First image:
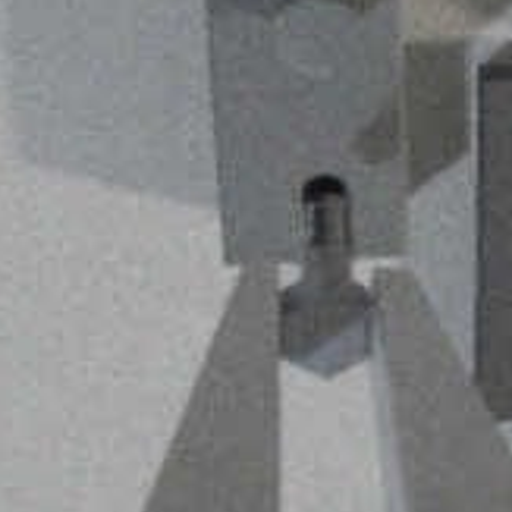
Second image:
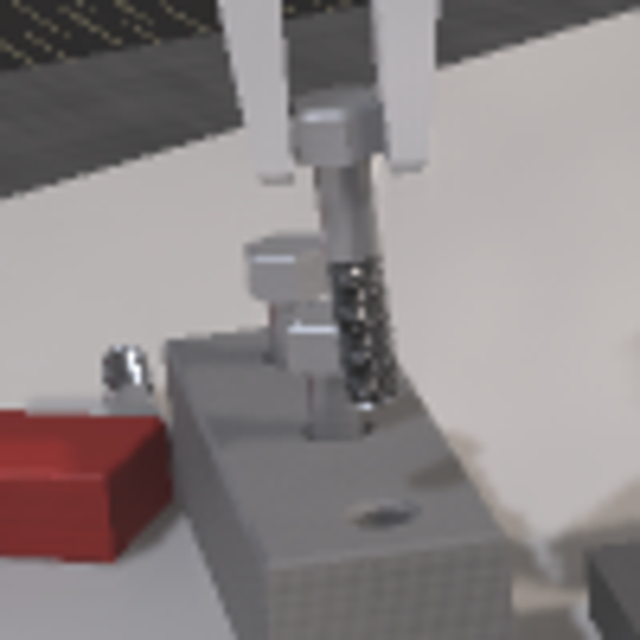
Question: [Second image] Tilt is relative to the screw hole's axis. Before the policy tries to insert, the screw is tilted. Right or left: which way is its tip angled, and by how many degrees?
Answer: Right, 3 degrees

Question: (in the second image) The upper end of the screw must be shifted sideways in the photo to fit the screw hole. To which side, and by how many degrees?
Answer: Right, 3°

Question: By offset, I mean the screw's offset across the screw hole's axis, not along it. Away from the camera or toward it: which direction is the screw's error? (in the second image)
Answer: Away from the camera.

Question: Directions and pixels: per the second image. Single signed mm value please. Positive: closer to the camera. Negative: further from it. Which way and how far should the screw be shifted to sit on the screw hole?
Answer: 2.3
